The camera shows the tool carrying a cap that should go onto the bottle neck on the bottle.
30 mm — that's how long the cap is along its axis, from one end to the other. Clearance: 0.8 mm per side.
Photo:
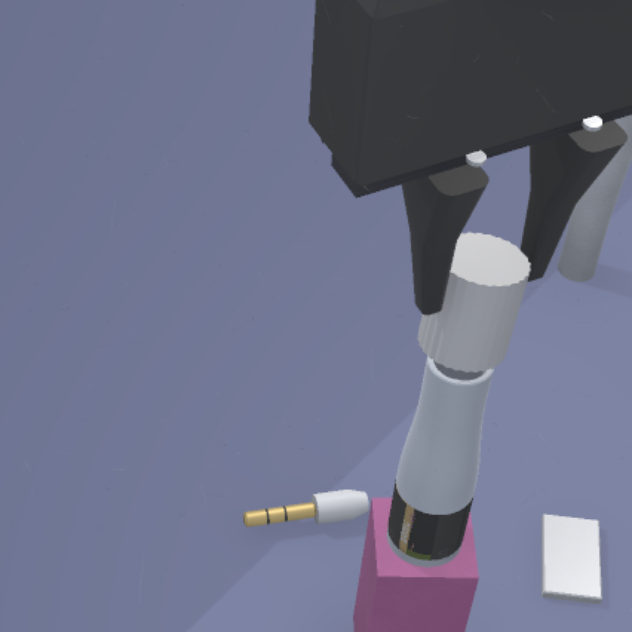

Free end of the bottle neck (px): (460, 360)
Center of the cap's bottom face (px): (461, 344)
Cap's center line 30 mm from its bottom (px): (484, 259)
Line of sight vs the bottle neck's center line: 46.0°
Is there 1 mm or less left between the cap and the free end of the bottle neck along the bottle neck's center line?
No
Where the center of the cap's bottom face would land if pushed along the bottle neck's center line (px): (456, 371)
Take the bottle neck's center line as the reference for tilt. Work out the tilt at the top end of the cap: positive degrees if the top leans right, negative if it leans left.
+2.6°
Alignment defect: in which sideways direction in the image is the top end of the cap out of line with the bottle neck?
Right
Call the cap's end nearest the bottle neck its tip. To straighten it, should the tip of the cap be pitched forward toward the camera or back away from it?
The tip should be pitched back away from the camera.
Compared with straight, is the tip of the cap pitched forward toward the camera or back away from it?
The tip is pitched forward toward the camera.
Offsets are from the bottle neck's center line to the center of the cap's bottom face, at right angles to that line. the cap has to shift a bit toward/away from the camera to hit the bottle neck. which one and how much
away, 4.8 mm
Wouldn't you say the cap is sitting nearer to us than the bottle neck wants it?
Yes
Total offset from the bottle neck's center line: 4.8 mm
